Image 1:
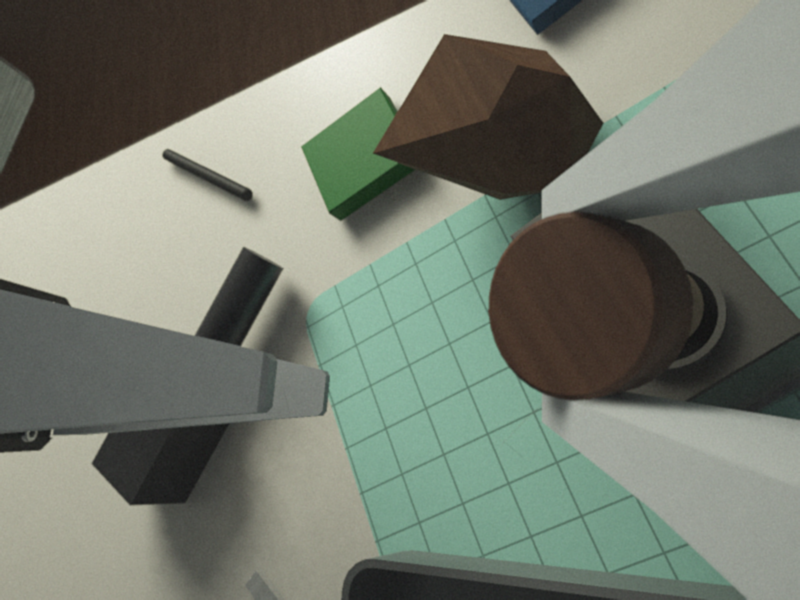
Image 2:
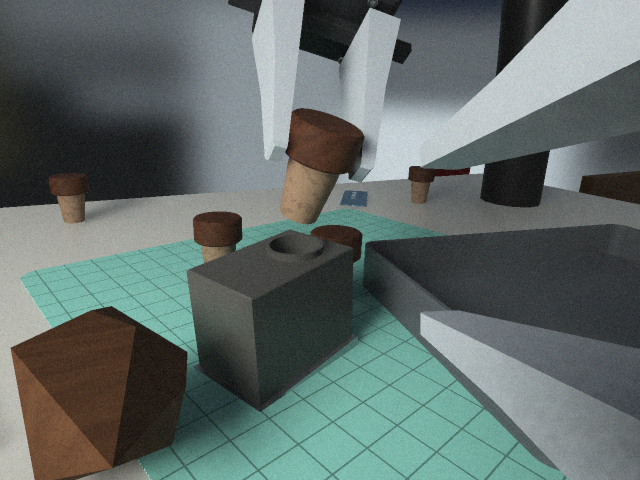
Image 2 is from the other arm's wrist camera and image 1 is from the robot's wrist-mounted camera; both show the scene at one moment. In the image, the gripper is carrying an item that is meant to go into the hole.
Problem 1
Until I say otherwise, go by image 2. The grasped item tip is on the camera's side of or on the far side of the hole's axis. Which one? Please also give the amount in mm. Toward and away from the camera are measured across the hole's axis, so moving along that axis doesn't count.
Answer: Far side, 1.8 mm

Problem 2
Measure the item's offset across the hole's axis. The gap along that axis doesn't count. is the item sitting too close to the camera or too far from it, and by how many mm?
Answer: too far from the camera, 1.8 mm

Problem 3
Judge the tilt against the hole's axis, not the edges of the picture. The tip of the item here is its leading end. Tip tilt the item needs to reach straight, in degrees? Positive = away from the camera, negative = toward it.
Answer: -9°

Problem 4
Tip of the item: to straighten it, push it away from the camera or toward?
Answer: Toward
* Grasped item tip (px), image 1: (660, 306)
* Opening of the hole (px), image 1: (662, 313)
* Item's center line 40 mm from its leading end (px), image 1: (570, 306)
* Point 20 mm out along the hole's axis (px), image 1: (648, 285)
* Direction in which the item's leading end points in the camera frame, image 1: [0.67, 0.00, 0.74]
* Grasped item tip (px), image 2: (298, 213)
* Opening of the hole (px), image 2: (294, 243)
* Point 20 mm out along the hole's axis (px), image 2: (293, 200)
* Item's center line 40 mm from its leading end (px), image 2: (327, 127)
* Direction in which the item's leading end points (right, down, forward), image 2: [-0.31, 0.83, 0.47]
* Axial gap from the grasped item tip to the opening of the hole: 13.3 mm
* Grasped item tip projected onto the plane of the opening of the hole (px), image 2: (299, 242)
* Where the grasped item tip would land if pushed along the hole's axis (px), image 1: (669, 323)
